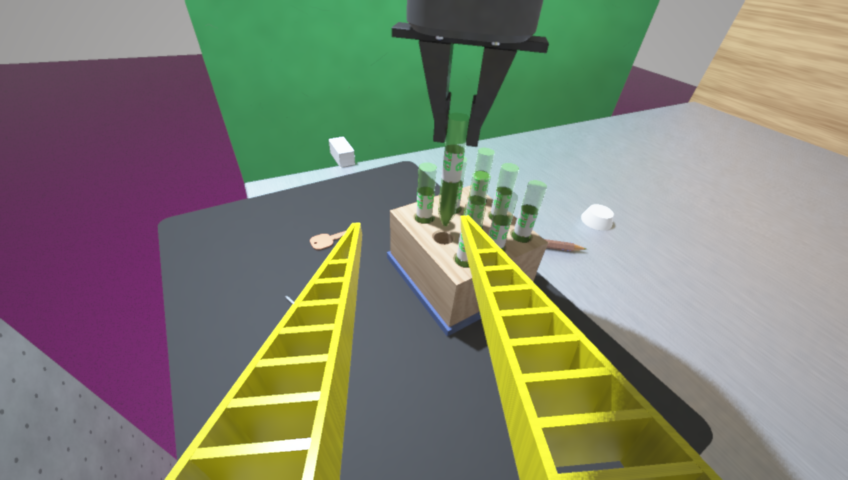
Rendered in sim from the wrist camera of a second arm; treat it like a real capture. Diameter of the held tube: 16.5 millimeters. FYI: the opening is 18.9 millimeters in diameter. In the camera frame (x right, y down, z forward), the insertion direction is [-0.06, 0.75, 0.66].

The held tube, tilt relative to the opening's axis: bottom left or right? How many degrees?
0°

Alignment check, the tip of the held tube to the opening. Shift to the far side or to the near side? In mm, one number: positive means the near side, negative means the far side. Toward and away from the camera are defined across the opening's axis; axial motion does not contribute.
6

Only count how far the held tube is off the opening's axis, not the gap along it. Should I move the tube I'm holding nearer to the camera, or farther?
I should move it nearer.

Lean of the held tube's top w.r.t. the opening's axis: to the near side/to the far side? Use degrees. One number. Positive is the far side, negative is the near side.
0

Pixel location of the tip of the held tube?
(445, 225)

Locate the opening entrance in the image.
(443, 236)

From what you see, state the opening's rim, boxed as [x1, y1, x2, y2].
[433, 230, 453, 243]

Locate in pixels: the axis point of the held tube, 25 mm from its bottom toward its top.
(447, 203)

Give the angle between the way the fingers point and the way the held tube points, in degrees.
0

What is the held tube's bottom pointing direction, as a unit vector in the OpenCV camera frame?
[-0.06, 0.75, 0.66]

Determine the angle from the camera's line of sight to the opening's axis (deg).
50

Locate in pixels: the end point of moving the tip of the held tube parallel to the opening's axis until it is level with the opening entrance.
(444, 232)

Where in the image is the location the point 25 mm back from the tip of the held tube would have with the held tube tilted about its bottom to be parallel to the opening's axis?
(447, 203)

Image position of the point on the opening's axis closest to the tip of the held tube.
(444, 229)
